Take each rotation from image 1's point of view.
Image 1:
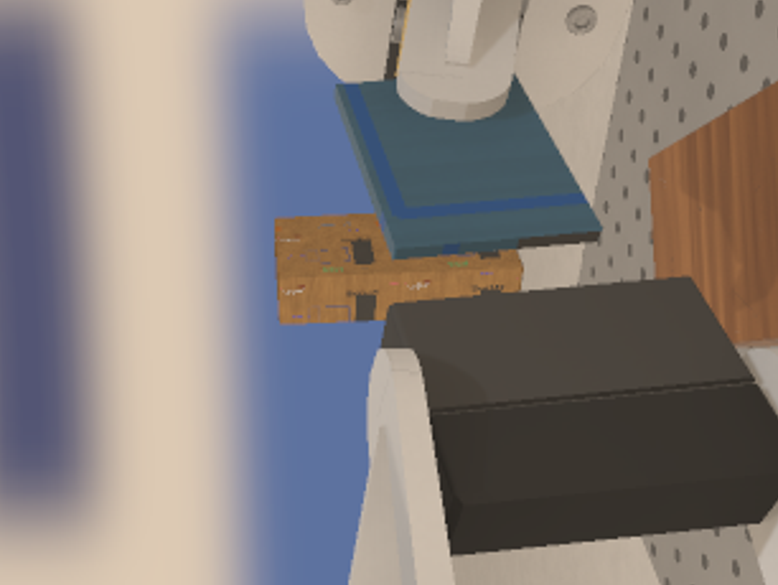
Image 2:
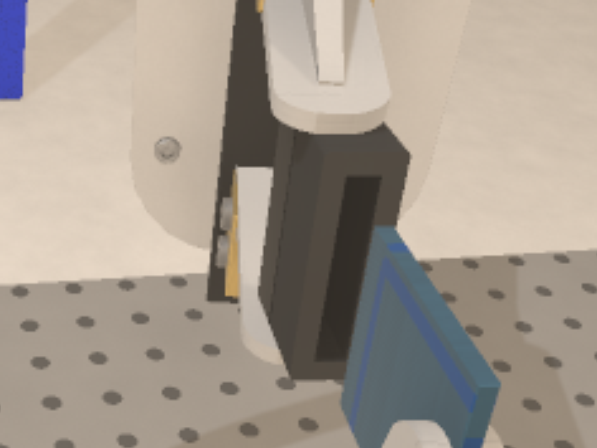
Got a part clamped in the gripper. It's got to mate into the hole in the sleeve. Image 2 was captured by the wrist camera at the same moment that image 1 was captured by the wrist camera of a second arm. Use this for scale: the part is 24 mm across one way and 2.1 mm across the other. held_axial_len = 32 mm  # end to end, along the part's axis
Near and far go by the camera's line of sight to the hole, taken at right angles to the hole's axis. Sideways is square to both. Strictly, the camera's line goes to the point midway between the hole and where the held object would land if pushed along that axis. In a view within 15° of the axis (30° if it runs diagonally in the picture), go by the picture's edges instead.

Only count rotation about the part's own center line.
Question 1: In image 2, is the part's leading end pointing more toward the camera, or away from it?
away
